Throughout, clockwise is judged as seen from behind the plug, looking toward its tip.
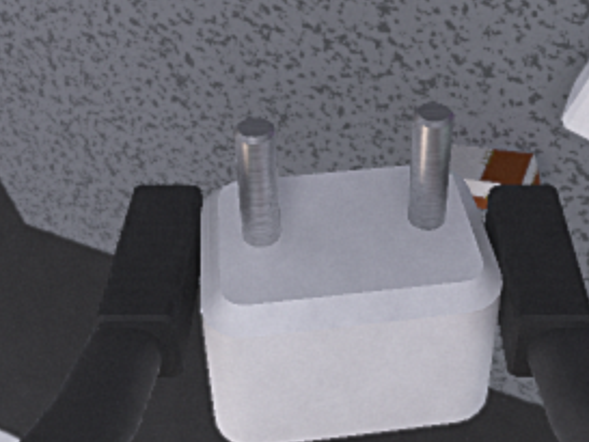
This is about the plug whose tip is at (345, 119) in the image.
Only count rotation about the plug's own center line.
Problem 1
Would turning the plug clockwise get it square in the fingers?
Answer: no
